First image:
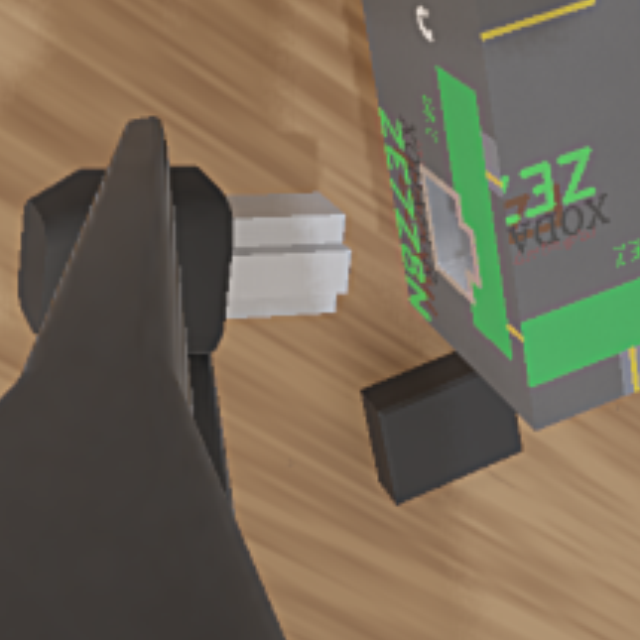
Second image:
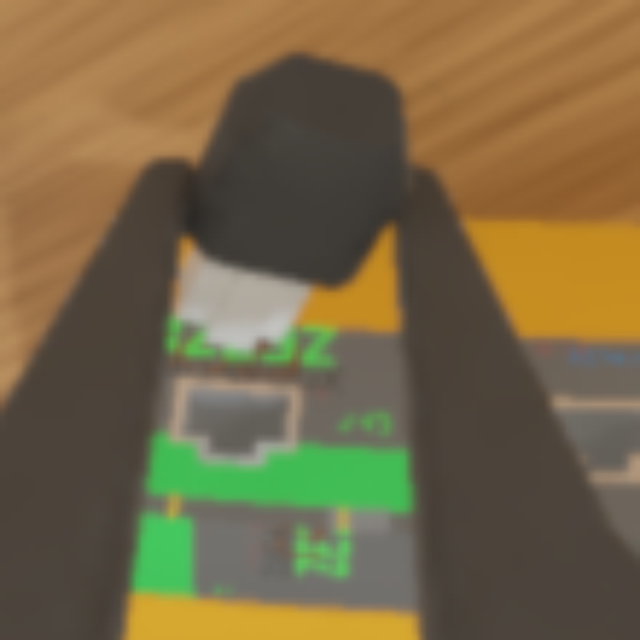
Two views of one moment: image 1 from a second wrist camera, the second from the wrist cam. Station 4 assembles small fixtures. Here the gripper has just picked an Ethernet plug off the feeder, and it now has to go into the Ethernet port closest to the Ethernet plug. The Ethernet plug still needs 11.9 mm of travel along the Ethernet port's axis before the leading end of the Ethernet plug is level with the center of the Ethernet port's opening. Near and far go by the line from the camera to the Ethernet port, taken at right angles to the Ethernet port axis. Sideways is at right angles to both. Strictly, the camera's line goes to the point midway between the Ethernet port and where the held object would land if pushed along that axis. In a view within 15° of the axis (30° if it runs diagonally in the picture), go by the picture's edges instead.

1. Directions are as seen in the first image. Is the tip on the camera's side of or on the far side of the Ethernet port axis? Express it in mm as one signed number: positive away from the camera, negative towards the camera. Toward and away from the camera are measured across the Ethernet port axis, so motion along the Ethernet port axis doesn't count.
5.9
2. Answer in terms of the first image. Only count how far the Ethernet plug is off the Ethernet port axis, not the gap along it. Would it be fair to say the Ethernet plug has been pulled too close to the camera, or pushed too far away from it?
pushed
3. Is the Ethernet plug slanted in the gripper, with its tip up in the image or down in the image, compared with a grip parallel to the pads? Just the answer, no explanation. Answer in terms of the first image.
down
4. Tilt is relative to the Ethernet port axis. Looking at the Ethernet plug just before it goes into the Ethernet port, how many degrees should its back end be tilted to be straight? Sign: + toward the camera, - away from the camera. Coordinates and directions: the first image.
-10°
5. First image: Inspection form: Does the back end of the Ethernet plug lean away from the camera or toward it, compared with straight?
The back end leans 10° toward the camera.
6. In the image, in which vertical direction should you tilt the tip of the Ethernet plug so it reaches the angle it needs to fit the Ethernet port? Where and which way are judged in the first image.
Up
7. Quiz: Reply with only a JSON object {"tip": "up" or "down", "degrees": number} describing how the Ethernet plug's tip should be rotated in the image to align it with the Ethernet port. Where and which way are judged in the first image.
{"tip": "up", "degrees": 14}
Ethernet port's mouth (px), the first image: (446, 232)
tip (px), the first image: (328, 251)
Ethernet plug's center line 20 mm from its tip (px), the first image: (164, 259)
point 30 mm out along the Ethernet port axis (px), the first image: (199, 320)
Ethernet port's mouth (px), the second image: (236, 414)
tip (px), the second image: (230, 307)
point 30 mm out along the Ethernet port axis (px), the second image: (236, 246)
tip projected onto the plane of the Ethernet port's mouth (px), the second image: (230, 369)
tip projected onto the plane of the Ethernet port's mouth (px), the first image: (421, 218)
